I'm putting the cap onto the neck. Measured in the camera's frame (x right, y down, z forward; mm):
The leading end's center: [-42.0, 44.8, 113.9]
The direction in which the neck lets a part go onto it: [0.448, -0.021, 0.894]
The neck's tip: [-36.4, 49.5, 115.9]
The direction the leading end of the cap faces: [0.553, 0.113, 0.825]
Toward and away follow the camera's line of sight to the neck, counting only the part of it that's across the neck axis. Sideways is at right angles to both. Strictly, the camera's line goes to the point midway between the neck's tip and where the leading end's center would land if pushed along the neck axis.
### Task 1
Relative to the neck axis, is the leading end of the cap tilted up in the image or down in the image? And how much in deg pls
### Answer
10 degrees down
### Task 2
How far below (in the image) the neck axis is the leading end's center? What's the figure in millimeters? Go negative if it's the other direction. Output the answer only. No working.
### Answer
-6.2
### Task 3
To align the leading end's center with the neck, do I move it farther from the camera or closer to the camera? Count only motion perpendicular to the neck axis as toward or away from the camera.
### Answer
closer
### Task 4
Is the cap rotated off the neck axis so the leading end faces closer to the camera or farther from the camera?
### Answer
closer
